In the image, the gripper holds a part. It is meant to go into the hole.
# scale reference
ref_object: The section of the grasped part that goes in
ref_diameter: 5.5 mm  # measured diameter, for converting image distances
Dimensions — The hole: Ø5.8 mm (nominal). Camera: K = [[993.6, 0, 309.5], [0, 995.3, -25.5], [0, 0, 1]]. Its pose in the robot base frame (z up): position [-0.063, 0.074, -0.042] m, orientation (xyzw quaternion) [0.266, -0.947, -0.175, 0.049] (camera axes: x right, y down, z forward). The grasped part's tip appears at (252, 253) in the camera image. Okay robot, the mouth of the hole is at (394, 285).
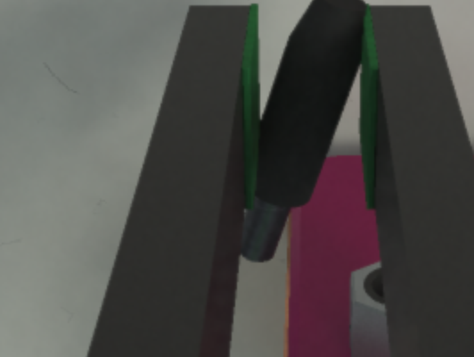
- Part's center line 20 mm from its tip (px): (297, 126)
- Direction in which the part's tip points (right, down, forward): [-0.30, 0.89, 0.34]
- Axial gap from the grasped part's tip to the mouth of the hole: 1.6 mm
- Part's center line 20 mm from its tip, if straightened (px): (249, 119)
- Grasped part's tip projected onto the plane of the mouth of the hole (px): (253, 263)
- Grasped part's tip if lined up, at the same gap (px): (394, 275)
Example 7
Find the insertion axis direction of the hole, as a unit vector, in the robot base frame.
[-0.52, 0.85, 0.00]
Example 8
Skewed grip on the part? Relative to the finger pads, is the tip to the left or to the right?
Left
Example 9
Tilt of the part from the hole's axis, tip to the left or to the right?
Left
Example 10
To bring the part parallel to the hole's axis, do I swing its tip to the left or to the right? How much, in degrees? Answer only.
18 degrees right
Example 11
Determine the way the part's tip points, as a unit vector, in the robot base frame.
[-0.24, 0.97, 0.00]
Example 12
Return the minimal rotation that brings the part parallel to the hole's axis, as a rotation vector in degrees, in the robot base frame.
[0, 0, 18]
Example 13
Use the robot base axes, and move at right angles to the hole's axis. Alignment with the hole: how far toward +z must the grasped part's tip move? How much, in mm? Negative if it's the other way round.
4.7
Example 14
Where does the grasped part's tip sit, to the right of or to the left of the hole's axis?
Left
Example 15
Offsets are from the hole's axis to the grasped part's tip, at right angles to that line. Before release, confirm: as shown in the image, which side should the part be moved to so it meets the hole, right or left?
Right
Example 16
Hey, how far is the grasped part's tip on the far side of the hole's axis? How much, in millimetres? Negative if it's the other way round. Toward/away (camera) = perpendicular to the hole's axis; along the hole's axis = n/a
4.4
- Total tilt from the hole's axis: 18 degrees
